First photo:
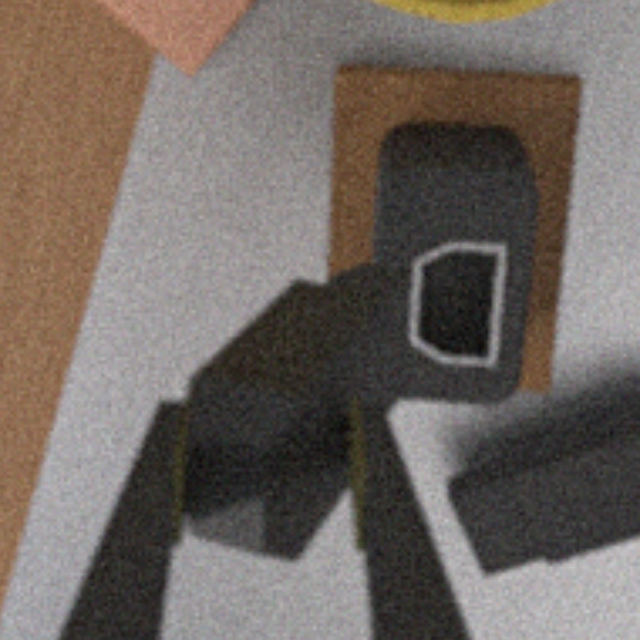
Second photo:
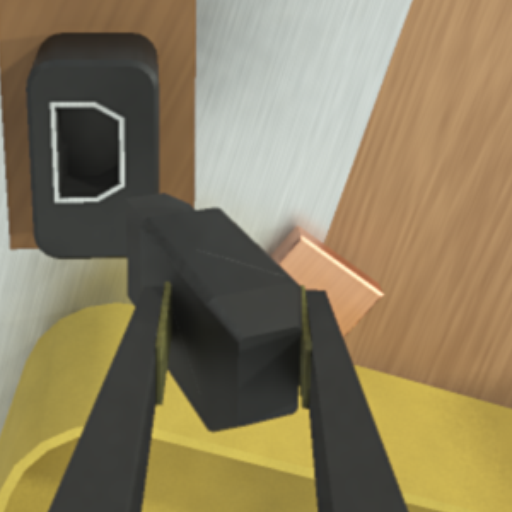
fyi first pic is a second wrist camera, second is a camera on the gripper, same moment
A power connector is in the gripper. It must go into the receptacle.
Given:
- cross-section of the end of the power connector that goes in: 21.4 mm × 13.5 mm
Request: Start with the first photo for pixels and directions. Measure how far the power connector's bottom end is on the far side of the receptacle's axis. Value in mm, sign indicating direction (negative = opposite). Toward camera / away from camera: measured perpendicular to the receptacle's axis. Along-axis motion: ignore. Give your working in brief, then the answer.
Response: The first photo: leading end at x=370, y=323, receptacle at x=456, y=304
The second photo: leading end at x=158, y=242, receptacle at x=88, y=152
Let g be the gap along the axis, d the offset away from the first photo's camera, and s the offset to the right in the first photo
s ≈ -14.6 mm
In the first photo it looks 2.1 mm out along the axis: 0.41 g + 0.91 d + 0.07 s = 2.1
In the second photo it looks 15.9 mm out along the axis: 0.36 g - 0.91 d + 0.21 s = 15.9
Solving: g = 28.7 mm, d = -9.5 mm
Answer: -9.5
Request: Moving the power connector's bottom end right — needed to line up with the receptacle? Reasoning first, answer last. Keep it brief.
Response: Leading end at x=370, y=323, receptacle at x=456, y=304
Gap along the axis ≈ 28.5 mm
Pushed straight in, it lands at x=375, y=256
Its miss has a component of 80.2 px left
Scale that way ≈ 5.5 px/mm
Offset = 80.2 / 5.5 = 14.6 mm
Answer: yes
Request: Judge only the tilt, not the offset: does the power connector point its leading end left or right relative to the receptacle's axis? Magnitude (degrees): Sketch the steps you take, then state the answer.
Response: Leading end at x=370, y=323
50 mm back along its center line: x=234, y=481
If it were straight, that would be at x=358, y=496
The difference has a component of 125.9 px left
At about 7.95 px/mm, that's 125.9 / 7.95 = 15.8 mm
Its back end leans asin(15.8 / 50) = 18° that way, so its leading end points right
Answer: right, 18°
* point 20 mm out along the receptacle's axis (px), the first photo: x=460, y=353
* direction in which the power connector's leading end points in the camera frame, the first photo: [0.42, -0.32, 0.85]
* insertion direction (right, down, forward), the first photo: [0.11, -0.34, 0.93]
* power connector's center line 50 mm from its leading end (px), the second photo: x=261, y=367
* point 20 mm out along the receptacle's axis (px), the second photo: x=83, y=187
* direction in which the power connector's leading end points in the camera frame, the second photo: [-0.39, -0.30, 0.87]
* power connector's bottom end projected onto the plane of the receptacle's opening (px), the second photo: x=156, y=187
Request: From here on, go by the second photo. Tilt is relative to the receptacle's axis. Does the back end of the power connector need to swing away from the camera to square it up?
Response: Yes
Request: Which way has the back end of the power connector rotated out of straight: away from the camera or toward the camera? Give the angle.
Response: Toward the camera, 2°
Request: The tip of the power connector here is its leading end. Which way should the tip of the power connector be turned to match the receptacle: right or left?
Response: Right
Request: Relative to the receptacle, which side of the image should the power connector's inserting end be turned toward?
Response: Right
